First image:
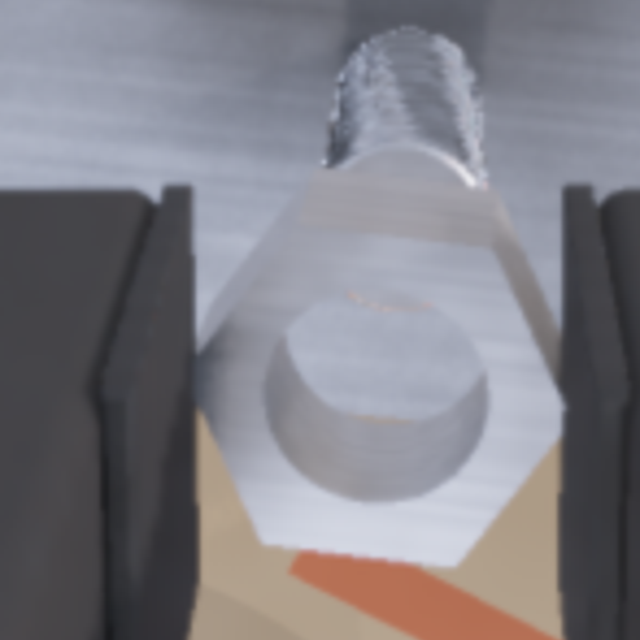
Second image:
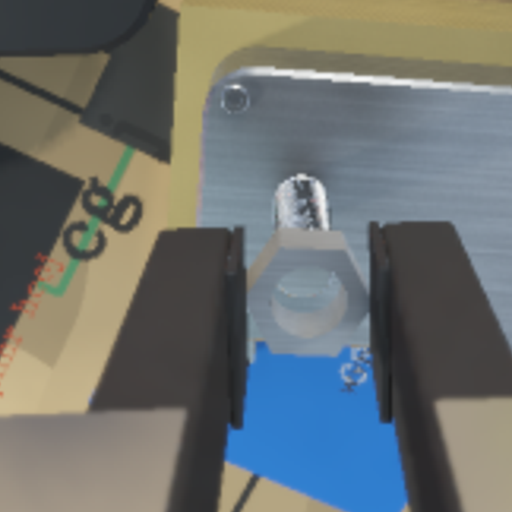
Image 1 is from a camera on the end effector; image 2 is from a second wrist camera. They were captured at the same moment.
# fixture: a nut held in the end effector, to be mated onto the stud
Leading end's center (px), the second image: (305, 279)
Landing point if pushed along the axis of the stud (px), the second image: (304, 255)
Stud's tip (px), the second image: (302, 270)
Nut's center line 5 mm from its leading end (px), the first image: (381, 366)
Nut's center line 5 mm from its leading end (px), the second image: (307, 292)
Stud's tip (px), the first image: (400, 228)
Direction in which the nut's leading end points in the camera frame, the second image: [-0.09, -0.22, 0.97]
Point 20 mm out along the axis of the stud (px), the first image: (393, 362)
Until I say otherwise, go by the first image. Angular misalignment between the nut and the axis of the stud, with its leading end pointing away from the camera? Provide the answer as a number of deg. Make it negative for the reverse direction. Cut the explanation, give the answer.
-3
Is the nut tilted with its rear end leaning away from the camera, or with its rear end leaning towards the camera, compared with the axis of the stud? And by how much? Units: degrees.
3° away
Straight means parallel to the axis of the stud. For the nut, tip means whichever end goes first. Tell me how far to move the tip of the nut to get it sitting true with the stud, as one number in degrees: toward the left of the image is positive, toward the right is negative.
3°
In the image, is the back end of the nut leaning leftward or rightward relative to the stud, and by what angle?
Leftward, 3°
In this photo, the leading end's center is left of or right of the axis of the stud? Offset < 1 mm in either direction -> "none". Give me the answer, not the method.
none
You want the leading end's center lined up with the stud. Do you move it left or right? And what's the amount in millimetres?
0 mm
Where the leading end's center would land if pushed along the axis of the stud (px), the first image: (392, 271)
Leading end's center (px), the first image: (389, 325)
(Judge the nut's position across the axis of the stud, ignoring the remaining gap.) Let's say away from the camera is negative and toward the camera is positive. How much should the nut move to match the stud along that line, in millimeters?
+2 mm
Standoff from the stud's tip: 8 mm
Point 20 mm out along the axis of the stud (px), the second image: (303, 331)
